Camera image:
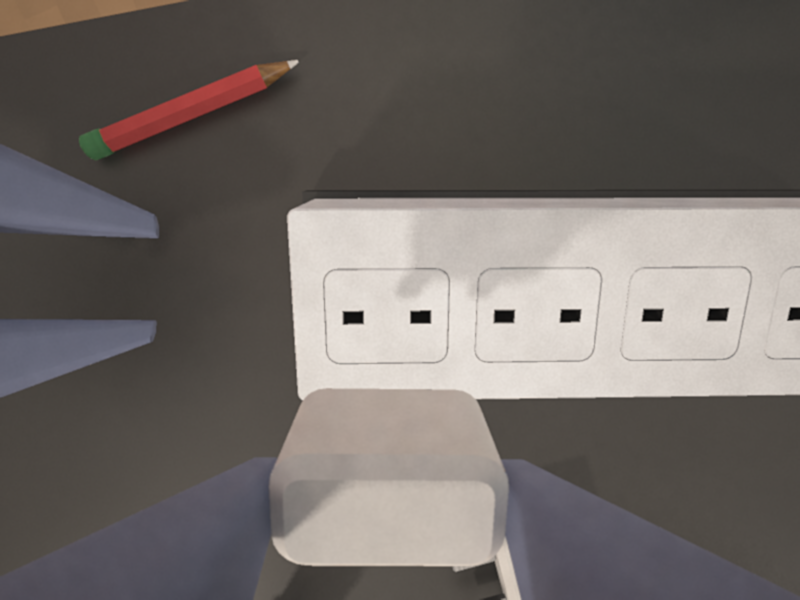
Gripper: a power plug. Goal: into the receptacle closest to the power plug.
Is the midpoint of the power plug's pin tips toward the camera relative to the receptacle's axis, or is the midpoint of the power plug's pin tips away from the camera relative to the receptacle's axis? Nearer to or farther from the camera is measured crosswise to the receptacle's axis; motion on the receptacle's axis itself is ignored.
away
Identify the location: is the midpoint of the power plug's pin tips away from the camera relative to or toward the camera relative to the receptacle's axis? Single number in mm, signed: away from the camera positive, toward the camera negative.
11.9
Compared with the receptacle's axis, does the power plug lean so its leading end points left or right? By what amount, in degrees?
right, 1°
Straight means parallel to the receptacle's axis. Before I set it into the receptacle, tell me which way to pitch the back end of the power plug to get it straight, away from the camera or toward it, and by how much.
Away from the camera by 2°
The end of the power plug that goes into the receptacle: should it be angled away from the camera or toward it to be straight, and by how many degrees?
Toward the camera, 2°
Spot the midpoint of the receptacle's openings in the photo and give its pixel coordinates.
[387, 317]
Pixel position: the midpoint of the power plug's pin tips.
[390, 394]
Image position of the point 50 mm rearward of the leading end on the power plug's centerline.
[388, 518]
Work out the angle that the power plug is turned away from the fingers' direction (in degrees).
0°
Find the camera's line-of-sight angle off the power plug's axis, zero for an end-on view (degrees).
24°
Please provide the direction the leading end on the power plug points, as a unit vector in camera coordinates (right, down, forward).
[-0.01, -0.23, 0.97]
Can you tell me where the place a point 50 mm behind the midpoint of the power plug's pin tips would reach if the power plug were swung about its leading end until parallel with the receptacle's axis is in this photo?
[393, 528]
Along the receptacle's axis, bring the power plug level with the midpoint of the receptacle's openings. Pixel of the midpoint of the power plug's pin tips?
[389, 351]
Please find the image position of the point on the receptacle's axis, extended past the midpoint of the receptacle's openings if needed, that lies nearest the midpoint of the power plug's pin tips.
[387, 353]
